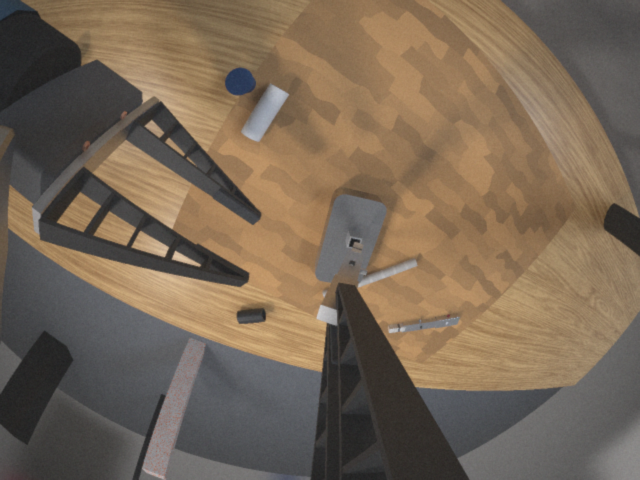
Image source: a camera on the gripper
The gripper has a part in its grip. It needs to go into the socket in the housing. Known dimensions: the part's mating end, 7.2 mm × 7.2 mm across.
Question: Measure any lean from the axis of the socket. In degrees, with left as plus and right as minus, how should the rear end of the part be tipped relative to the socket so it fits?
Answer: -12°

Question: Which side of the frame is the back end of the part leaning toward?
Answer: Left

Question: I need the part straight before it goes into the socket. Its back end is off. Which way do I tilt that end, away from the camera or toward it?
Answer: Away from the camera.

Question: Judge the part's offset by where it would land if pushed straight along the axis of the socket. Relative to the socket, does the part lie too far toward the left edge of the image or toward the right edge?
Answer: It lies too far toward the right edge.

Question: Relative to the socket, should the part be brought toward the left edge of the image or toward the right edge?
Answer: It should be brought toward the left edge.

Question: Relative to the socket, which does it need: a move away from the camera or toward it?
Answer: away

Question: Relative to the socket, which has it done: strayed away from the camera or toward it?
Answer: toward

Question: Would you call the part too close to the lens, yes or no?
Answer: Yes
